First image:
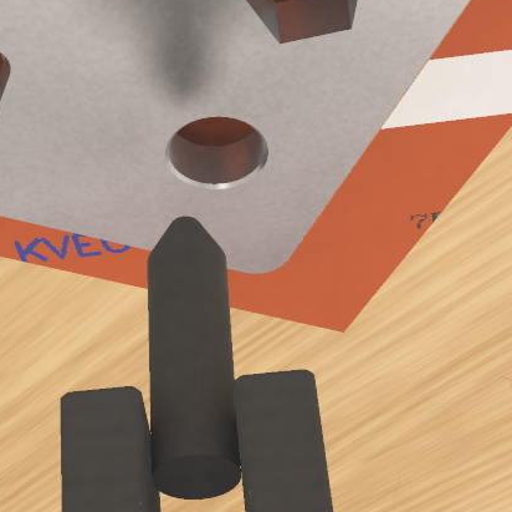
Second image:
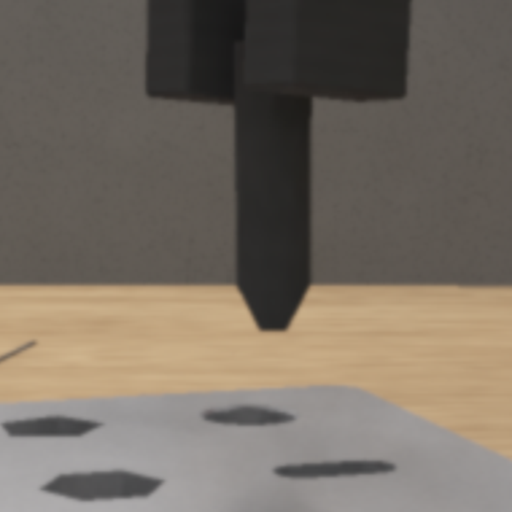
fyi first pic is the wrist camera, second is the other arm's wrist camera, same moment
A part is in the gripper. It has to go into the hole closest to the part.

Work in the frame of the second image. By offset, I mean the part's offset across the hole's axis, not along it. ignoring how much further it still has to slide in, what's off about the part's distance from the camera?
it's too close
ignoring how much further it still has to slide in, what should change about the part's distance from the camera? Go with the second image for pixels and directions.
make it farther
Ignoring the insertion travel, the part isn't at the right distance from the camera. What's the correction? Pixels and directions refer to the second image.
Move it farther from the camera.
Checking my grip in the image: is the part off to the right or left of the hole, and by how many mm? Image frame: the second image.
Right, 3 mm
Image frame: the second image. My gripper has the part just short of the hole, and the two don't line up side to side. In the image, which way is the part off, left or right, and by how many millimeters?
Right, 3 mm
